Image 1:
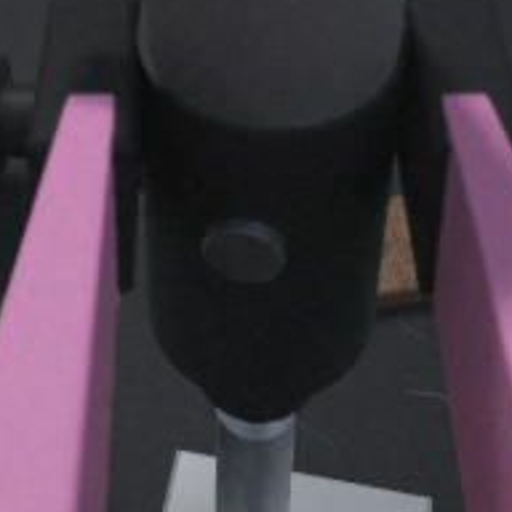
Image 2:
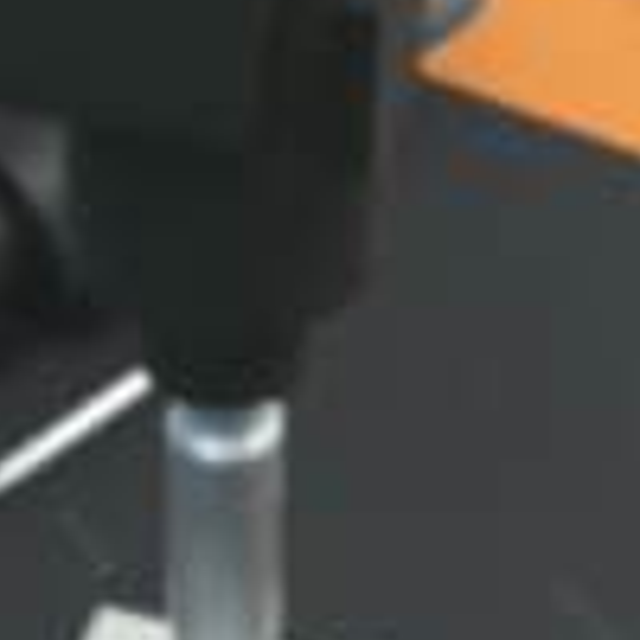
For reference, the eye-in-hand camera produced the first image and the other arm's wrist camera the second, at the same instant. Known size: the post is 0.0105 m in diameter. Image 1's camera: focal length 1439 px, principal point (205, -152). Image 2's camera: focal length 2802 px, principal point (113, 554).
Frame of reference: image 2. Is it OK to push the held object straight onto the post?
Yes. It's lined up and straight, so guide it straight on.
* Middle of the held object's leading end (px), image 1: (257, 366)
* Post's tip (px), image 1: (256, 396)
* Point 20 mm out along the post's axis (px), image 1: (260, 305)
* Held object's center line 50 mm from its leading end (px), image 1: (269, 97)
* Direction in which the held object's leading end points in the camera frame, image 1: [0.00, 0.79, 0.62]
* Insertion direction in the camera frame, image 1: [0.00, 0.79, 0.62]
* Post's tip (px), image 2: (224, 409)
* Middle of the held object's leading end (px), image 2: (224, 354)
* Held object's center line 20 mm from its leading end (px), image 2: (224, 180)
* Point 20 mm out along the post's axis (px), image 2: (225, 242)
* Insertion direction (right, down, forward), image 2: [0.03, 0.68, 0.73]
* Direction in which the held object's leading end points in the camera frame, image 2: [0.03, 0.68, 0.73]
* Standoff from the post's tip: 6.9 mm
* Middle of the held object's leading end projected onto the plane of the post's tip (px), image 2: (224, 409)
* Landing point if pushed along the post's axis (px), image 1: (256, 396)
